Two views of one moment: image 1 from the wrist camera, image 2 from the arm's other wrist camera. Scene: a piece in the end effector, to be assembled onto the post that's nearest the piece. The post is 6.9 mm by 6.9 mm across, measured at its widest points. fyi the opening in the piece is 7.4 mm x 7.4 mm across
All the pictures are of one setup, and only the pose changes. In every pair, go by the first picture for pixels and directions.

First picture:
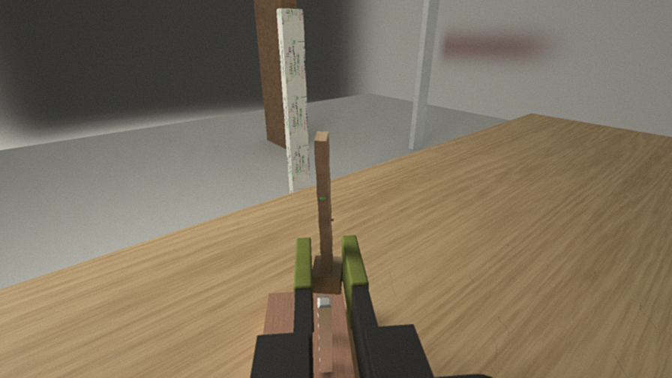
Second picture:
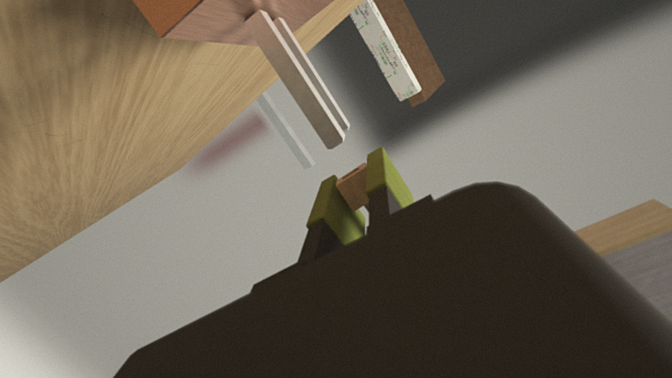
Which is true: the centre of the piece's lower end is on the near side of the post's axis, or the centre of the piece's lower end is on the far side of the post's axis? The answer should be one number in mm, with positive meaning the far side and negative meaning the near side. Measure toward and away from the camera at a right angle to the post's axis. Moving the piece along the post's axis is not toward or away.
-0.1
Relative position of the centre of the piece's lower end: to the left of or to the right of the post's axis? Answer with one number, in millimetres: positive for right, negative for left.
+2.0
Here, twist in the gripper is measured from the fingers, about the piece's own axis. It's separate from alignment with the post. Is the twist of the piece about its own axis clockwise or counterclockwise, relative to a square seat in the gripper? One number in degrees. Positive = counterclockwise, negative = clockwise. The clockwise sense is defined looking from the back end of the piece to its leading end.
-10
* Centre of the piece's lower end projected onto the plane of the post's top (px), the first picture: (328, 301)
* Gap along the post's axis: 12.0 mm

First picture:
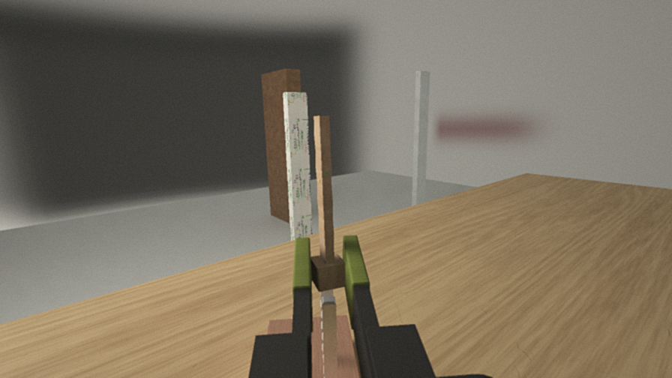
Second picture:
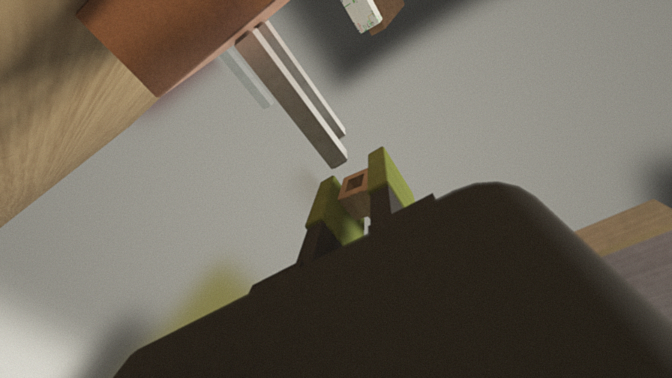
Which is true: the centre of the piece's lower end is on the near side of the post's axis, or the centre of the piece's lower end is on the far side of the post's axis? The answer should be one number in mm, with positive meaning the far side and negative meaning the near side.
-1.8
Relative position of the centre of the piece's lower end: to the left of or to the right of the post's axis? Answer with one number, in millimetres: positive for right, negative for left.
+0.2
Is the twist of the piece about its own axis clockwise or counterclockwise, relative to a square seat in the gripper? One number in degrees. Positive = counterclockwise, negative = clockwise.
+14
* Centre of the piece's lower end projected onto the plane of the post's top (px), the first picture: (328, 300)
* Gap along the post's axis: 9.5 mm

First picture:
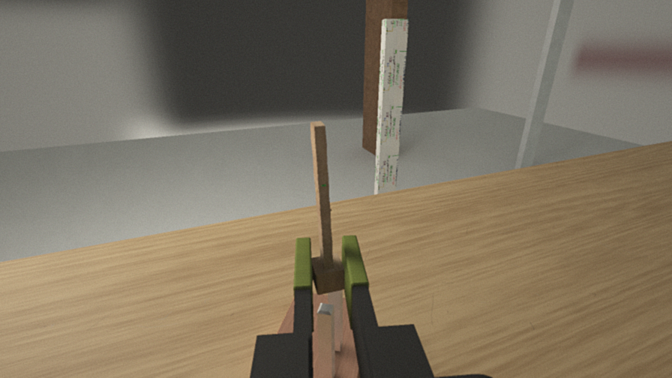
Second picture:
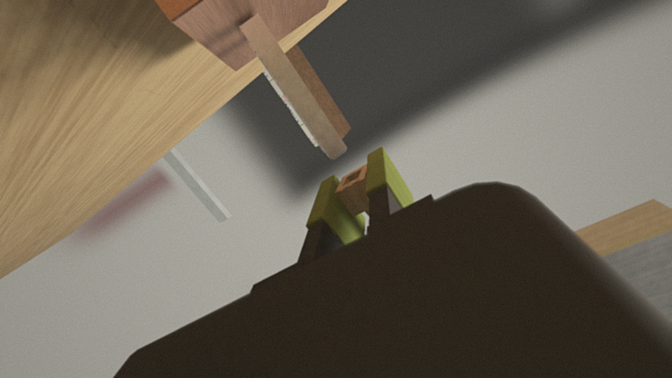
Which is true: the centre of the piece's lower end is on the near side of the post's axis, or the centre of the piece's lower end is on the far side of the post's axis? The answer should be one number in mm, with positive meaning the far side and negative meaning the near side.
+4.3
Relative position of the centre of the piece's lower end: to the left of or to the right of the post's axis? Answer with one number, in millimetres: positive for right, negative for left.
+1.6
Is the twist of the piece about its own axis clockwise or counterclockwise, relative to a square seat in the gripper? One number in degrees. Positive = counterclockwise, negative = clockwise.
+9
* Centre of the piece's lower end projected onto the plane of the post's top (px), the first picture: (328, 300)
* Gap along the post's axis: 10.9 mm
